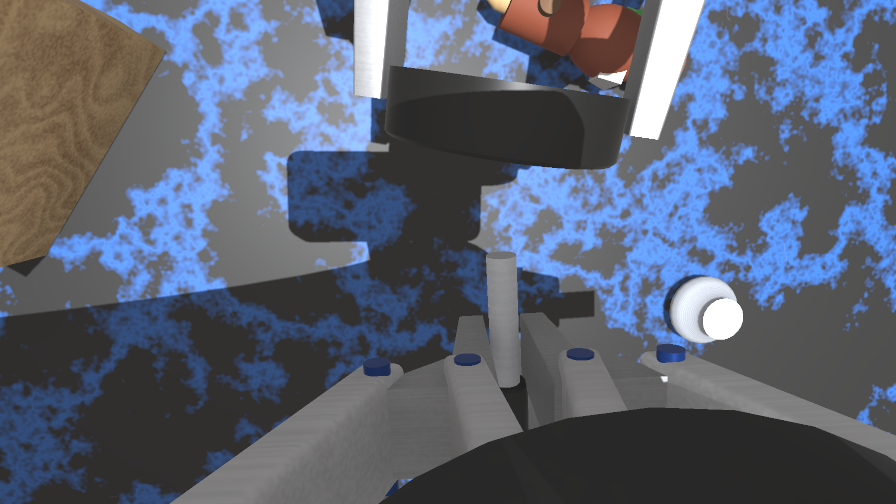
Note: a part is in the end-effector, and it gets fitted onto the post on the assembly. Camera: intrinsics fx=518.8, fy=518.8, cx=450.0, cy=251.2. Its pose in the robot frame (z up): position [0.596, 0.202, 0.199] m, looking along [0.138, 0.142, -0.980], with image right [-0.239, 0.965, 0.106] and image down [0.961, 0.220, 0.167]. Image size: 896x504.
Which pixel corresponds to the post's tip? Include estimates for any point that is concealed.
(501, 255)
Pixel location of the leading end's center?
(498, 146)
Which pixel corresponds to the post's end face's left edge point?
(485, 255)
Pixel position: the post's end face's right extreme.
(516, 254)
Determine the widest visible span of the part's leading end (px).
233 px
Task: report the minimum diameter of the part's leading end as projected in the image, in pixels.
25 px
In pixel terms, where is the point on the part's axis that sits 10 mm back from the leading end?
(506, 96)
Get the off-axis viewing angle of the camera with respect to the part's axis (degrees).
84 degrees
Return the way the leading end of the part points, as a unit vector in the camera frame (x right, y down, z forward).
[-0.13, 0.94, 0.31]
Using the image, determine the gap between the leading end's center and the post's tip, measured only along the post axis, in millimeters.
22.7 mm
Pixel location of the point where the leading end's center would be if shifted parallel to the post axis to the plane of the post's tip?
(502, 252)
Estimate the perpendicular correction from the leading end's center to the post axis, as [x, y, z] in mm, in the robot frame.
[0.4, -0.6, 1.9]
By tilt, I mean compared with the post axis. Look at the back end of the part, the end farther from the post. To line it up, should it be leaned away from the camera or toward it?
Away
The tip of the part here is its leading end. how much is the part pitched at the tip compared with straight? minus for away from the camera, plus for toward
-3°
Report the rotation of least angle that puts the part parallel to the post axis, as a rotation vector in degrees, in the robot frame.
[2, -4, 11]
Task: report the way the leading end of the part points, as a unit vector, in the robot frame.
[0.98, 0.12, -0.16]
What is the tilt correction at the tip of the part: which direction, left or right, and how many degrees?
Right, 11°
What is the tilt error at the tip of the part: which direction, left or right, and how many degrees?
Left, 11°
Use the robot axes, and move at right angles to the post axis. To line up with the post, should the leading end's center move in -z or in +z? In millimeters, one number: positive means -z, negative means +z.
-1.9
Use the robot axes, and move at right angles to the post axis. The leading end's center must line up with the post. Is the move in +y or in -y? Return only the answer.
-y
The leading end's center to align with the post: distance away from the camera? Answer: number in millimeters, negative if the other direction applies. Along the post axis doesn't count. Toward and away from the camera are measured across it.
-2.0
